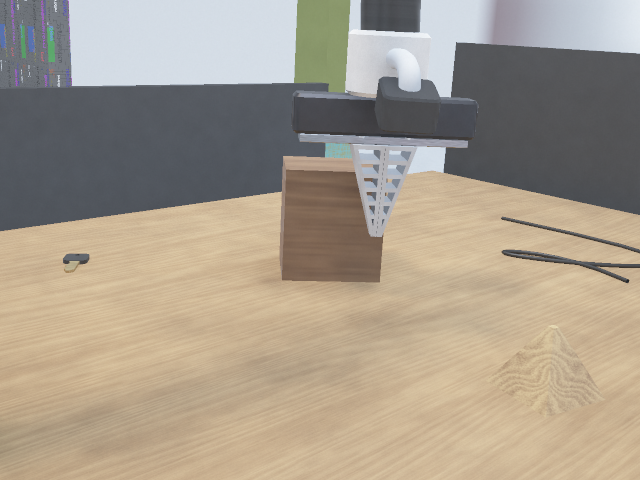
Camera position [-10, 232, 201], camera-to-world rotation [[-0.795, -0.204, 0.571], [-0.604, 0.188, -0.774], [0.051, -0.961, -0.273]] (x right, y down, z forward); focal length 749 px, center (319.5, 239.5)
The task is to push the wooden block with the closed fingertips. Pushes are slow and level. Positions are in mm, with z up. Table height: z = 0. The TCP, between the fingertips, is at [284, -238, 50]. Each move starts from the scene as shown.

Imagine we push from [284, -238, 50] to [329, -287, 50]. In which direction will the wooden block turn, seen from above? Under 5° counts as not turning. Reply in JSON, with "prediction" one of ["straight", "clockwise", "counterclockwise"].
{"prediction": "counterclockwise"}

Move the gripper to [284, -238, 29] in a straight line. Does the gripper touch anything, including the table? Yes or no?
No

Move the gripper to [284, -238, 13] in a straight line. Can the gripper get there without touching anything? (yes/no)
yes

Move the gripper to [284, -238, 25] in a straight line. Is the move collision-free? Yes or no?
Yes
